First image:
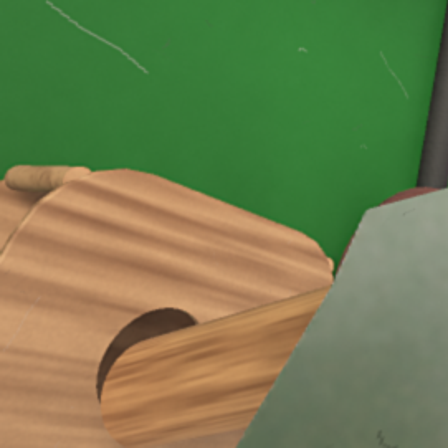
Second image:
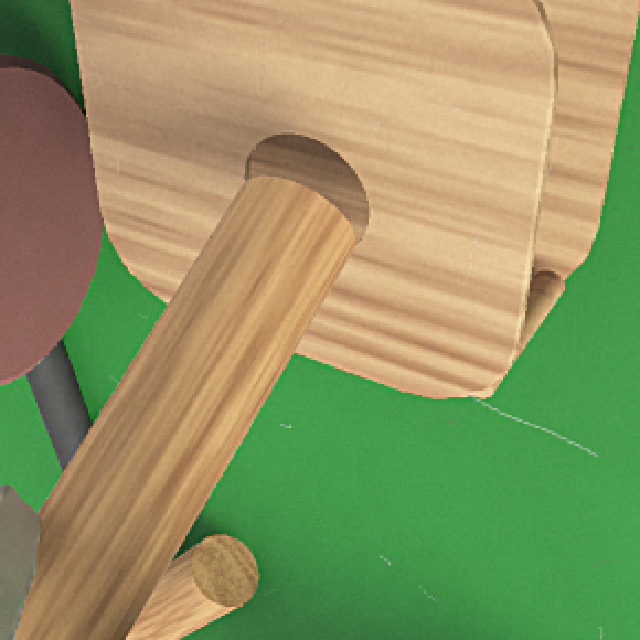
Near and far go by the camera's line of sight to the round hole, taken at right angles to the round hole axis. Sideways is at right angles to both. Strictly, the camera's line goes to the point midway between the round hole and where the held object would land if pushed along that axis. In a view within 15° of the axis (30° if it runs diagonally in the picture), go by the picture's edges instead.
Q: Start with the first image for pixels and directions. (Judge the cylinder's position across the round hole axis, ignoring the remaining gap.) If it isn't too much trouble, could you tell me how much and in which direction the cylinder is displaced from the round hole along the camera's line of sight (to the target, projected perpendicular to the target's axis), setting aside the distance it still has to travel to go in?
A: 3 mm toward the camera
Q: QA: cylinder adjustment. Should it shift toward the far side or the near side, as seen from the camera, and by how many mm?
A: Far side, 3 mm
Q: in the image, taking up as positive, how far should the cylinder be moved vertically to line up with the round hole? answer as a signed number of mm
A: +4 mm
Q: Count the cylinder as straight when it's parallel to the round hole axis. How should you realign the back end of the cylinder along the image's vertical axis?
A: Tilt it down
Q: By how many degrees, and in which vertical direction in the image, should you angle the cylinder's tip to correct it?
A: 18° up
